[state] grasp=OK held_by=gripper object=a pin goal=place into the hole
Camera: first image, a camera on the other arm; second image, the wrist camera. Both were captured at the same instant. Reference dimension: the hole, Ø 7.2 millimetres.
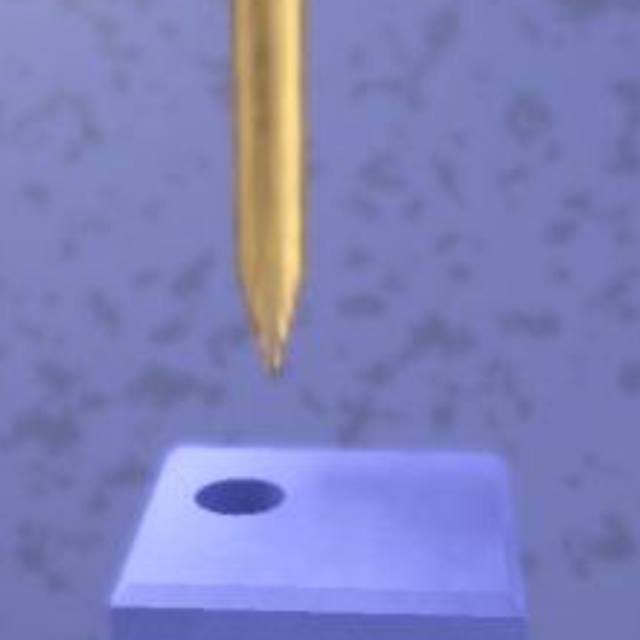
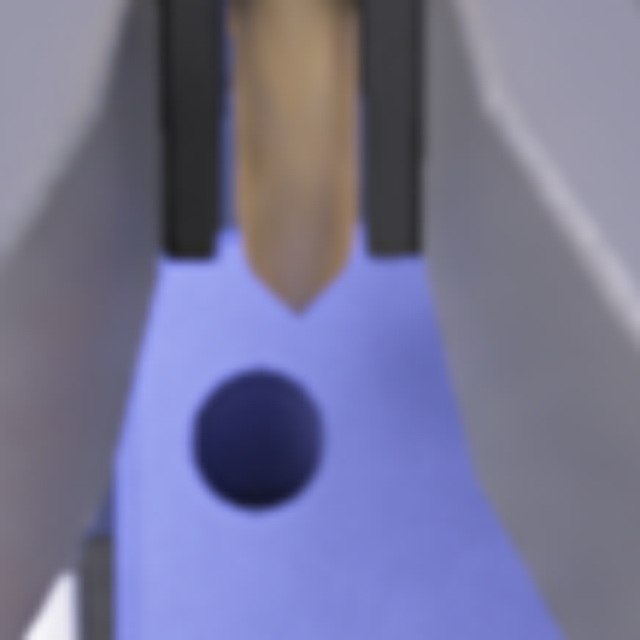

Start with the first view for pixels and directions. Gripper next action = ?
Tilt the pin's tail end 5 degrees to the near side, pivoting on its tip. Shift the pin 3 mm left and 4 mm to the near side. Then push it straight in.
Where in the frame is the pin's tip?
(271, 373)
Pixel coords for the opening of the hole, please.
(240, 496)
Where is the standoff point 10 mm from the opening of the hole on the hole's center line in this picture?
(237, 376)
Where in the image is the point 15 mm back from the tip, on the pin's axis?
(269, 181)
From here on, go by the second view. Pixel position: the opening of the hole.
(257, 439)
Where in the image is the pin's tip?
(298, 309)
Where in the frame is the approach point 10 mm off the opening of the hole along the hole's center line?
(255, 383)
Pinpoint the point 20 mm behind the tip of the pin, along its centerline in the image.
(295, 137)
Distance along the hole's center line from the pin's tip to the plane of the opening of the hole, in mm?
9 mm
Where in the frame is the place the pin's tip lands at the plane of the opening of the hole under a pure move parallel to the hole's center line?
(298, 361)
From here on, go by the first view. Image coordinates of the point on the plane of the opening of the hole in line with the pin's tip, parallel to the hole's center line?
(272, 477)
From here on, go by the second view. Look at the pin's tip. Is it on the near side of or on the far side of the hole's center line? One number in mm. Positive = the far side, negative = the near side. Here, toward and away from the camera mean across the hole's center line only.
4
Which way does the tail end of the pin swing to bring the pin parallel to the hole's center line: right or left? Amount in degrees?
0 degrees
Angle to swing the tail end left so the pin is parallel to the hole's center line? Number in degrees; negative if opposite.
0
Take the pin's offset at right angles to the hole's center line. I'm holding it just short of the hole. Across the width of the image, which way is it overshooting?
To the right.
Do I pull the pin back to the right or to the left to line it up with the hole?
left
